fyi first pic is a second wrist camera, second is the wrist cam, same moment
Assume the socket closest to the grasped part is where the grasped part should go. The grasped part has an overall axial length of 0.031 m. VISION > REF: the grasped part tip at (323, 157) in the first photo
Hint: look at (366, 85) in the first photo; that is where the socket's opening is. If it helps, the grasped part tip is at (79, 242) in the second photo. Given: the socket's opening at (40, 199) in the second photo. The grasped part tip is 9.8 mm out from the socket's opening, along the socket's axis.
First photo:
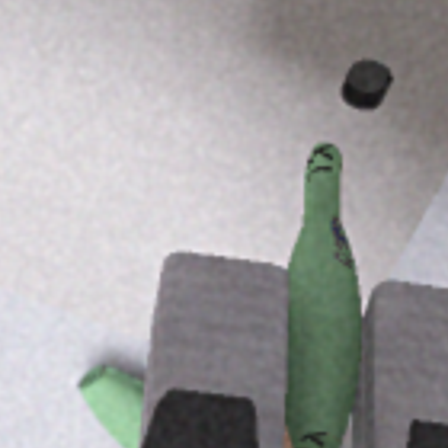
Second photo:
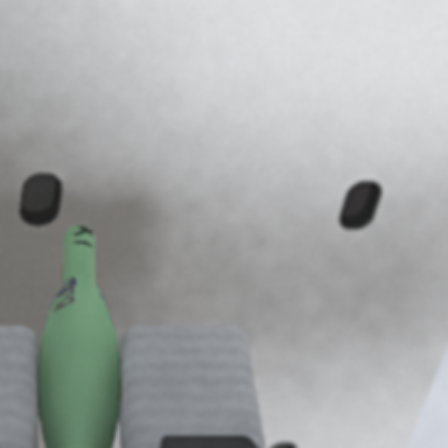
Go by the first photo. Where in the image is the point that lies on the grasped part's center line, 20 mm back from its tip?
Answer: (319, 332)
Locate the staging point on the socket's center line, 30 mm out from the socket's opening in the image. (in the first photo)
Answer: (307, 318)
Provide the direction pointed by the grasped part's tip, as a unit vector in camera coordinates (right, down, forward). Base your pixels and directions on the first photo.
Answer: [0.03, -0.73, 0.69]
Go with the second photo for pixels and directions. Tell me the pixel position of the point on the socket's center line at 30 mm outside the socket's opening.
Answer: (95, 395)
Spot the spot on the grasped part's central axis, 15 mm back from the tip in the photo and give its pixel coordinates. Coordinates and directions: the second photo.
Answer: (79, 339)
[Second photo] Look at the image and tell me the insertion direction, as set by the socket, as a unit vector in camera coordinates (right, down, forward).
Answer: [-0.17, -0.63, 0.76]
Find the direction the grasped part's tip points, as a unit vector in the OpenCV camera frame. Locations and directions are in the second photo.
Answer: [0.00, -0.62, 0.79]
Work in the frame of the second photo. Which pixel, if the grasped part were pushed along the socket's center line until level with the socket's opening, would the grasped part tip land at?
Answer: (62, 187)
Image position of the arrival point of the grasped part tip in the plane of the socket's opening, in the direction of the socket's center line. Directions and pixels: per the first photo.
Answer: (341, 88)
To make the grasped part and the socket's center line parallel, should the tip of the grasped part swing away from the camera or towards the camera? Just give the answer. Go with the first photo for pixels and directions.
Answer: Away
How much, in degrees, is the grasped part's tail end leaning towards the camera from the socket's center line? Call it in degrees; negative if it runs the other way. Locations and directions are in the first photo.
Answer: -1.9
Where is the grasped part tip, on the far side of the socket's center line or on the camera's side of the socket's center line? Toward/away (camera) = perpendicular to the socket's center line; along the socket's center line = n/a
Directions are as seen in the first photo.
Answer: Far side
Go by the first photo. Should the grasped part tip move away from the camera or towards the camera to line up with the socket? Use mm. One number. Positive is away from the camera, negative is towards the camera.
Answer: -1.2
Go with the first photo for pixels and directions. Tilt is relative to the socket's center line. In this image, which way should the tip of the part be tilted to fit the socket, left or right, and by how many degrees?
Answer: Right, 9.9 degrees
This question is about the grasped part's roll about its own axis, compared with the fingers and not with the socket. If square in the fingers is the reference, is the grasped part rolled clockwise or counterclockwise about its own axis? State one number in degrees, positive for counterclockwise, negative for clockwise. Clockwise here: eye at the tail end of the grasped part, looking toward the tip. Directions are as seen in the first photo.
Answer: 0.0
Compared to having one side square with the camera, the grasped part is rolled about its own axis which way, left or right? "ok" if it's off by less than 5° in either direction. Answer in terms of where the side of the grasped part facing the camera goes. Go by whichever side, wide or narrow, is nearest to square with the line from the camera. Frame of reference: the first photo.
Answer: Right
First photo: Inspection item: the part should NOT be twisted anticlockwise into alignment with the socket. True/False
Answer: True
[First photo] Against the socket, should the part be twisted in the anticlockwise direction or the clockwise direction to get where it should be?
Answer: clockwise
